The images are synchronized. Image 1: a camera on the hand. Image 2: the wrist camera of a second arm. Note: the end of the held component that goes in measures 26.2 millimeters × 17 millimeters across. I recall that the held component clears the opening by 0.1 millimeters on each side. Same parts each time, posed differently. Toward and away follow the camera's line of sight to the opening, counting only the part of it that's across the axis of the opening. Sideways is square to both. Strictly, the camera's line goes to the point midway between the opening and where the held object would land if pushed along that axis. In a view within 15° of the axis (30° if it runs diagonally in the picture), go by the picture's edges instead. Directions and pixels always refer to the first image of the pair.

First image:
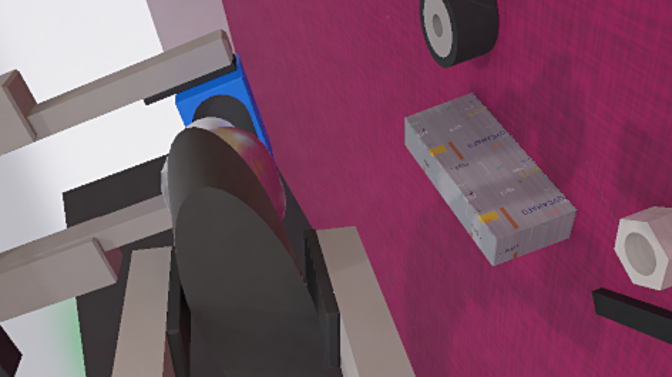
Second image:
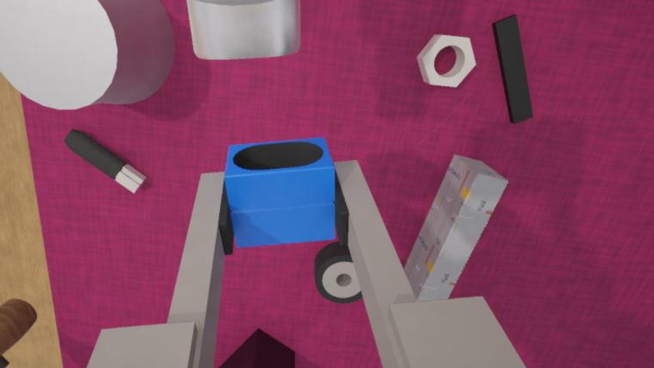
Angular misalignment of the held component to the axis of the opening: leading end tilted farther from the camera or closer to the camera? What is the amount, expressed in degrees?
1° closer
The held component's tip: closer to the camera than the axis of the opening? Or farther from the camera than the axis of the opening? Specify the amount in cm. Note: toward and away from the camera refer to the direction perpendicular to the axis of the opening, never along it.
0.43 cm closer
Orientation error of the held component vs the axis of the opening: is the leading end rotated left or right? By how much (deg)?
5° left
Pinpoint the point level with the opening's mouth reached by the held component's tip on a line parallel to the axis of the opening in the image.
(214, 125)
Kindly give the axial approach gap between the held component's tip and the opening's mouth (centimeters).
2.91

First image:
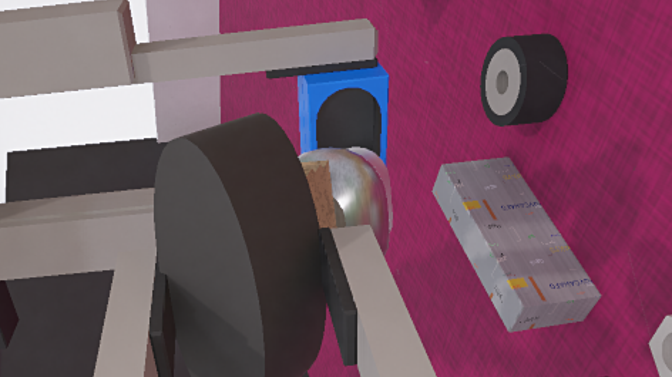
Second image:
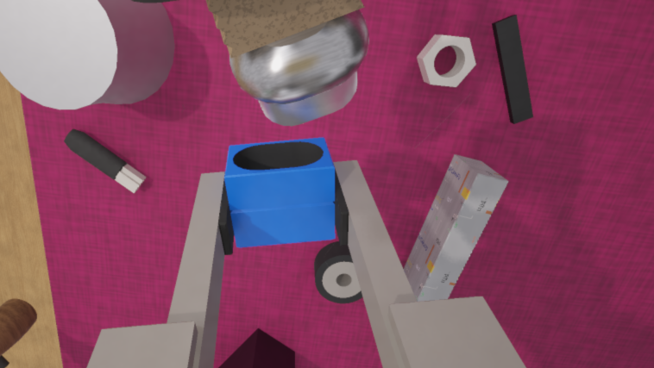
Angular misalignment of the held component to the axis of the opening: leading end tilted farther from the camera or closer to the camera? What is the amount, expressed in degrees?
24° farther
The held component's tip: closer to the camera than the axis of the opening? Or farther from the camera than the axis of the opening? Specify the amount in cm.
0.89 cm farther
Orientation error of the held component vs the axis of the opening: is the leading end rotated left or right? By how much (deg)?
25° right
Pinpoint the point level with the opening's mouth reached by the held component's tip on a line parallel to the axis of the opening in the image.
(349, 172)
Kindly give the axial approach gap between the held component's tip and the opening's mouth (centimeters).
1.68

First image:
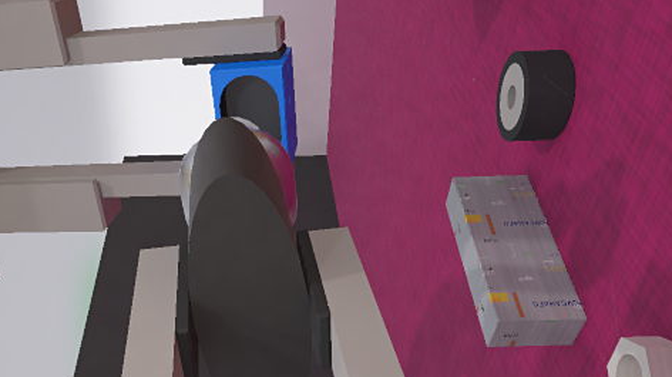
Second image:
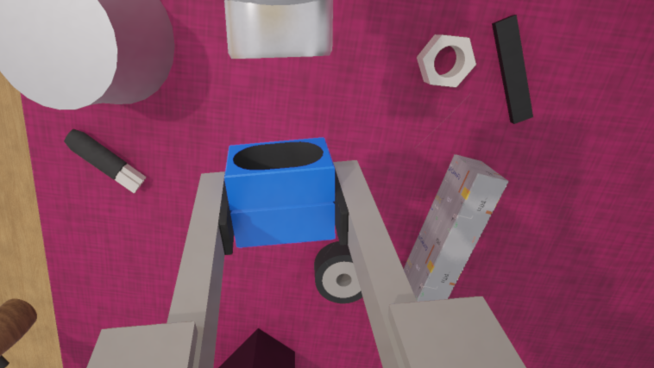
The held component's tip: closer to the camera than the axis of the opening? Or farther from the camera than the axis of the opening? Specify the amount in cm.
0.25 cm farther
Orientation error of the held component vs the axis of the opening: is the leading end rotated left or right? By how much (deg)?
12° left
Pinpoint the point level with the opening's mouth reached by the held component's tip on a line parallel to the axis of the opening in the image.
(251, 132)
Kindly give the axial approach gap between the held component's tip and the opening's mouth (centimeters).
2.71

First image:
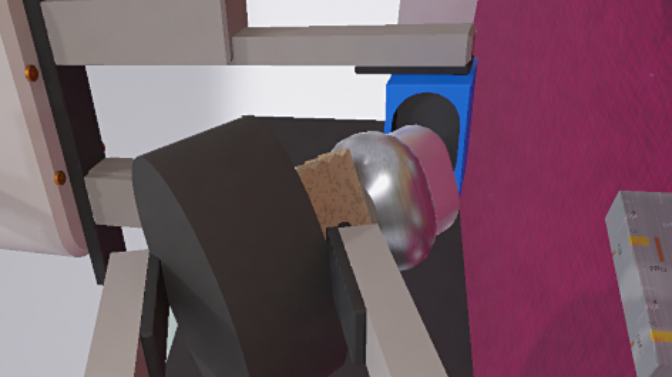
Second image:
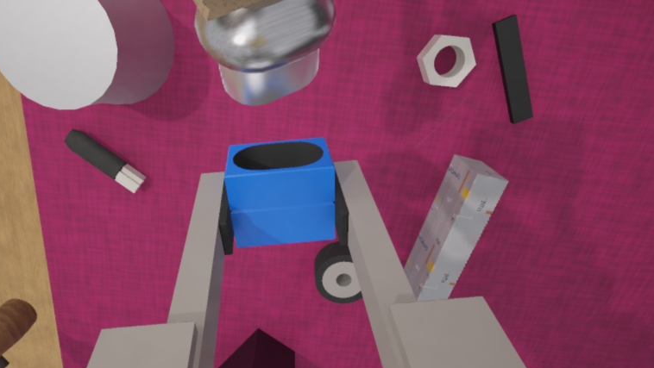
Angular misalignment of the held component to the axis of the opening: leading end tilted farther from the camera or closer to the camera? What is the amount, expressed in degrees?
6° closer
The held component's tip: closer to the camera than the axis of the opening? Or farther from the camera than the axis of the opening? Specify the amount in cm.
0.06 cm closer
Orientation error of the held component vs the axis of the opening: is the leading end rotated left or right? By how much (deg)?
29° right
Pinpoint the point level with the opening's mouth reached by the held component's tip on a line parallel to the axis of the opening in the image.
(435, 144)
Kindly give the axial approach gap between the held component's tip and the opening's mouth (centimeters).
2.18

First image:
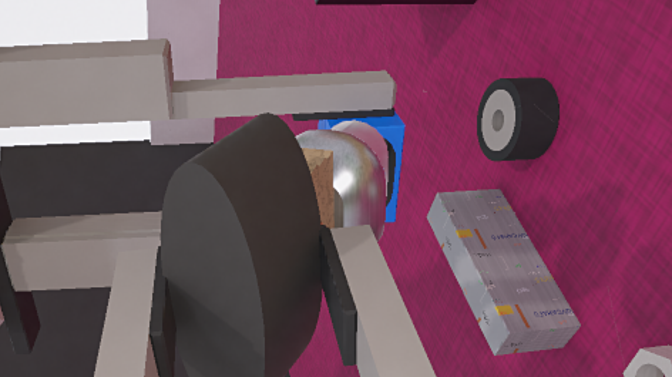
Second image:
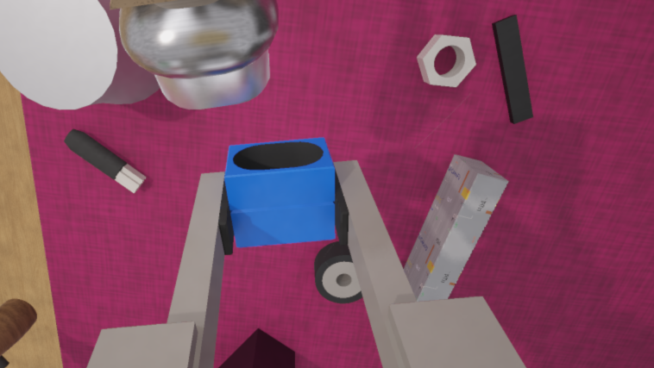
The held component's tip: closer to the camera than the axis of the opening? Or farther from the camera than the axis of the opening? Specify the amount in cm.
1.53 cm closer
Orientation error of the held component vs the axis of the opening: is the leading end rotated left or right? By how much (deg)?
28° right
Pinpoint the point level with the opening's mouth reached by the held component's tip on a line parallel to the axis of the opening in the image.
(340, 135)
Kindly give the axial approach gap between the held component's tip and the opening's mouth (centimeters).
2.49

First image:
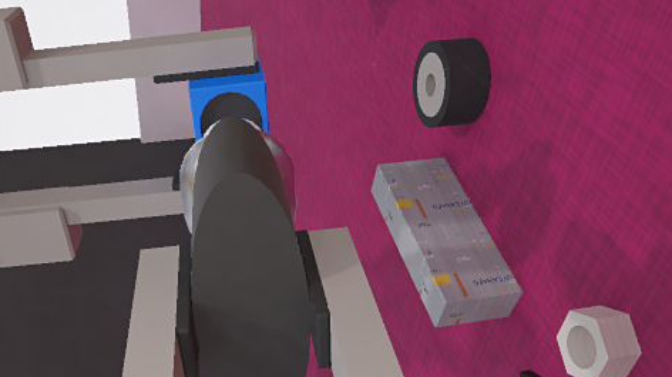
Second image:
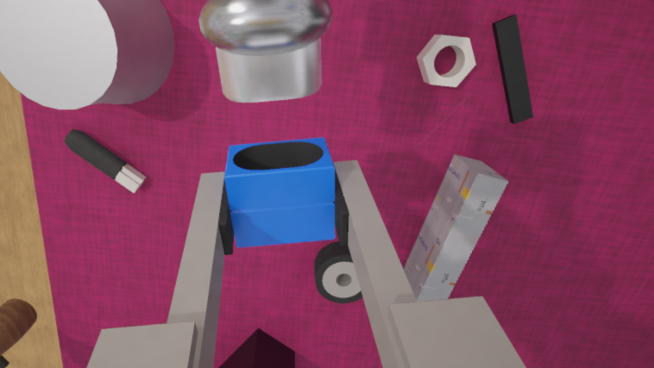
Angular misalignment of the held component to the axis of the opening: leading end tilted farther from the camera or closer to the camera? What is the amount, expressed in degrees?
0°
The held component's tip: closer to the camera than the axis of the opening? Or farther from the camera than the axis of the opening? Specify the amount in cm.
0.00 cm
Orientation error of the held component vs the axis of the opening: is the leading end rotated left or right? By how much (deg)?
0°
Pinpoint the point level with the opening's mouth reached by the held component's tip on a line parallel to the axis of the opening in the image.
(232, 139)
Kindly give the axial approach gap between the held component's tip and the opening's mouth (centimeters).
1.87
